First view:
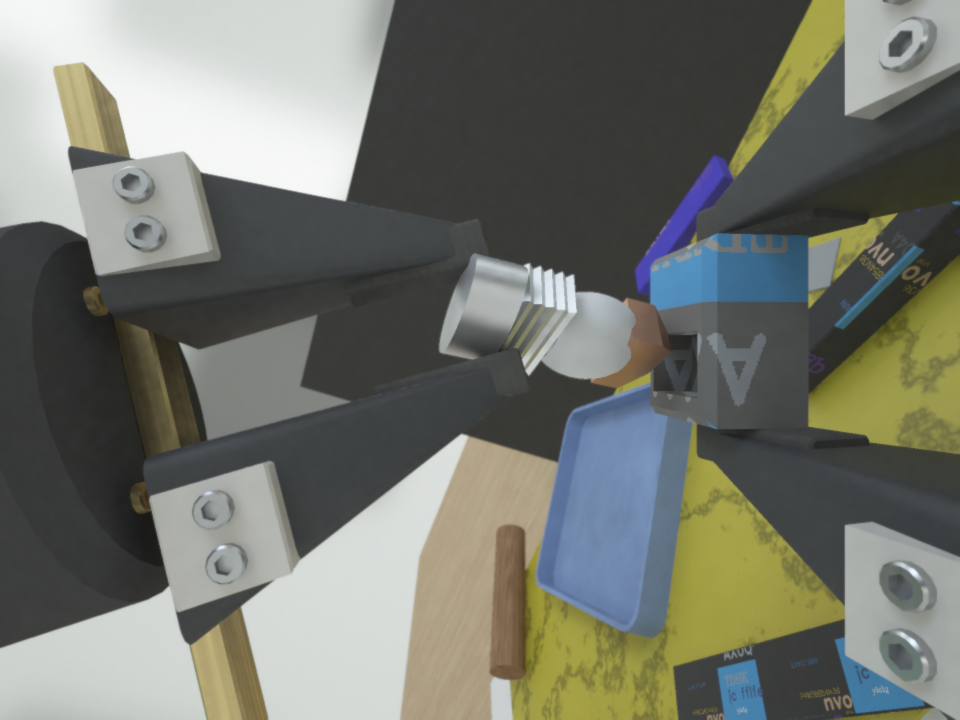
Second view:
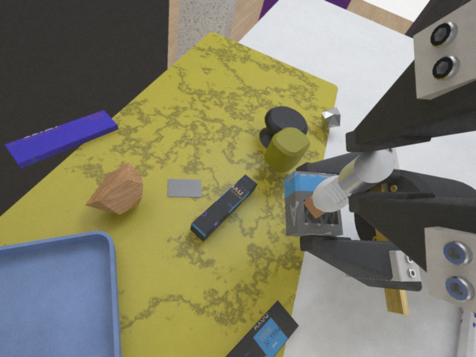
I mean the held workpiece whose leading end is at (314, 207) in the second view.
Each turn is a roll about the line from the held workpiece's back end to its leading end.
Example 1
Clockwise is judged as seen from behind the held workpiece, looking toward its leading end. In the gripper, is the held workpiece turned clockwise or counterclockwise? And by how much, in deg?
counterclockwise, 24°
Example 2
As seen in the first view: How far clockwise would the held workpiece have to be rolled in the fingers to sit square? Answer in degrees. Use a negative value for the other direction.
24
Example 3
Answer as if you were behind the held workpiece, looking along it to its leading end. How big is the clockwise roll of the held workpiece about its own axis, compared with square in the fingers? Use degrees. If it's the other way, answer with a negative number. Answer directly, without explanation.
-24
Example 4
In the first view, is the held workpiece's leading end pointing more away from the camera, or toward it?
away
